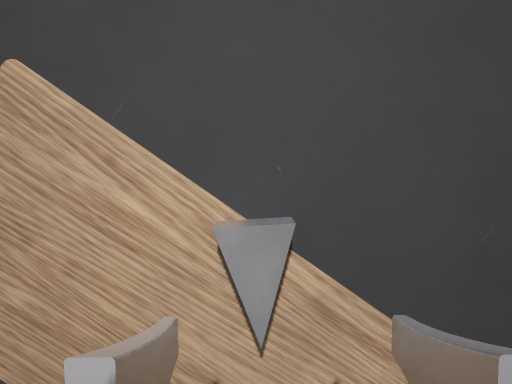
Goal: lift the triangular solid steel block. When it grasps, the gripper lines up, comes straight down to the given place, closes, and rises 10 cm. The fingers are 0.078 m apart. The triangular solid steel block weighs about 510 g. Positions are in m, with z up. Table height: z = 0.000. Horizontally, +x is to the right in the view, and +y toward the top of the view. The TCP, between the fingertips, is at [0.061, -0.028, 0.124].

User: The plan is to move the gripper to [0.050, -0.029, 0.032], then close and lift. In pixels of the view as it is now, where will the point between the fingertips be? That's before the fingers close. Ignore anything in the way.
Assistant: [256, 265]

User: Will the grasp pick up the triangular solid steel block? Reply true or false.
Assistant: false

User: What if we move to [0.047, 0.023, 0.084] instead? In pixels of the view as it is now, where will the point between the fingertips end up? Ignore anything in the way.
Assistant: [248, 190]

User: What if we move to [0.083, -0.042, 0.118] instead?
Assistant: [341, 365]

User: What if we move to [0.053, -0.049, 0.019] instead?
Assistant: [259, 290]

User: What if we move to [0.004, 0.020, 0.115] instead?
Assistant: [133, 202]
